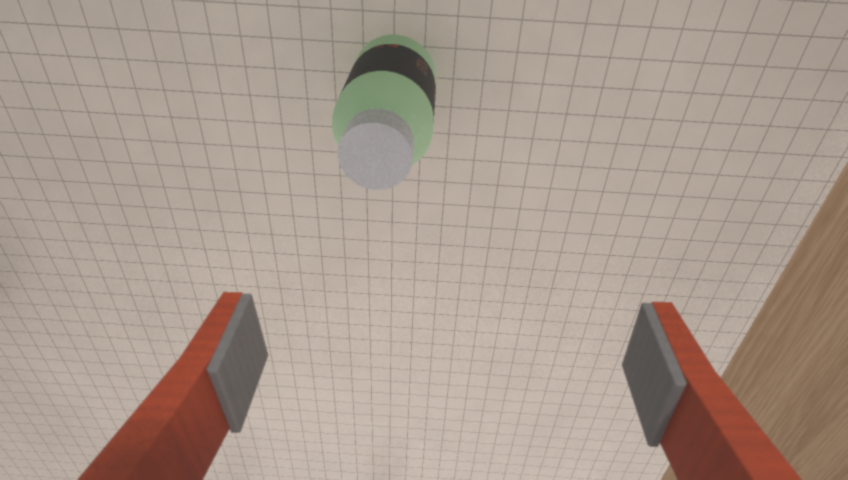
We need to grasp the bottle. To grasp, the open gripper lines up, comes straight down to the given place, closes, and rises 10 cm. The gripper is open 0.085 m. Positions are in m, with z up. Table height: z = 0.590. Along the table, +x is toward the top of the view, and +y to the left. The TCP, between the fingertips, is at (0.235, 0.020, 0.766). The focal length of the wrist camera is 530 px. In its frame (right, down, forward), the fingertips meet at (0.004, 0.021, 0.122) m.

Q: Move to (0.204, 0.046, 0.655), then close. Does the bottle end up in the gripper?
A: No

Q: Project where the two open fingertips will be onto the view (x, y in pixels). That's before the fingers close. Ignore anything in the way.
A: (287, 190) and (482, 193)

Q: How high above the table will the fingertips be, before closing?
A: 0.065 m

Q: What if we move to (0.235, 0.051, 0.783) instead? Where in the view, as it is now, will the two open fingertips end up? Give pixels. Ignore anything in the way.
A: (87, 379) and (494, 391)

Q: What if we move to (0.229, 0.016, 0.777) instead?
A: (269, 380) and (656, 391)
